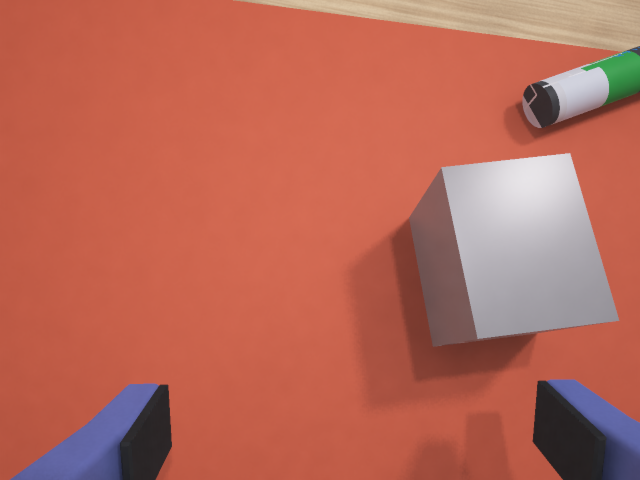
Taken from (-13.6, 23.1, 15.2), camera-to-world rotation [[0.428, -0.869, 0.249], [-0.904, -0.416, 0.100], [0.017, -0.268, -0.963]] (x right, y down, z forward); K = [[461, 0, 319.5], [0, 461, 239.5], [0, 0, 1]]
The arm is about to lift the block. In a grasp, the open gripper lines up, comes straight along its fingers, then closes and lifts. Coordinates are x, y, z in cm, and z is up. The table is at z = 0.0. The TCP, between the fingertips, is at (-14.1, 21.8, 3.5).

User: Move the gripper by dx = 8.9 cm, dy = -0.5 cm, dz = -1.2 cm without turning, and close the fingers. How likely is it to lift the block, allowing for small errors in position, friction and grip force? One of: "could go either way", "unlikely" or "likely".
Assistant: could go either way

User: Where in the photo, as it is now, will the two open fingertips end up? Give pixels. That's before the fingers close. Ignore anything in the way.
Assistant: (341, 140) and (618, 140)

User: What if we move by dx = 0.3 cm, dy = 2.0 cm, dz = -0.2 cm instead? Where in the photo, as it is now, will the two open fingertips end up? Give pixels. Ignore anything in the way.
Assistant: (109, 367) and (458, 363)
